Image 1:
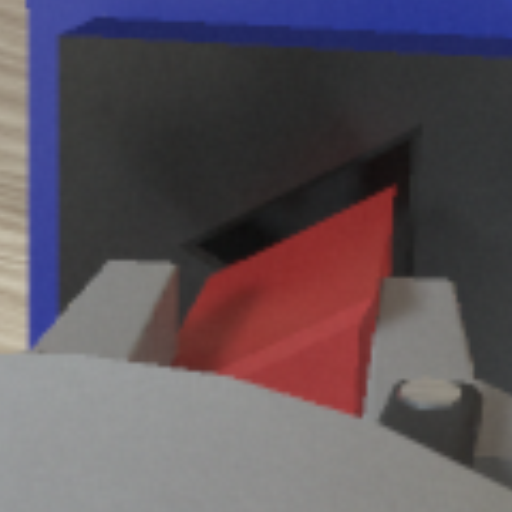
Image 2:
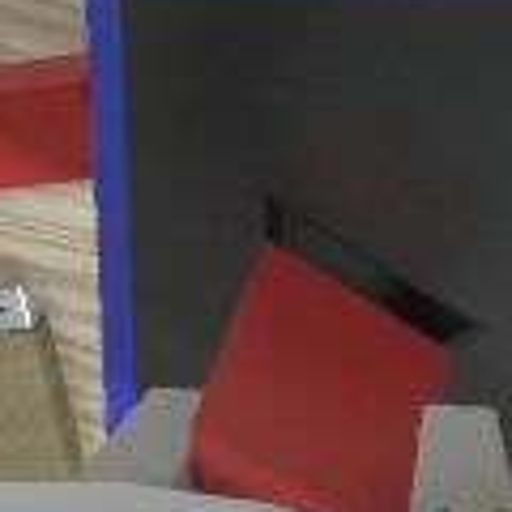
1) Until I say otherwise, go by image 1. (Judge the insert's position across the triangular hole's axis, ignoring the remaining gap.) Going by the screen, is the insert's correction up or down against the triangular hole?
The correction is up on the screen.
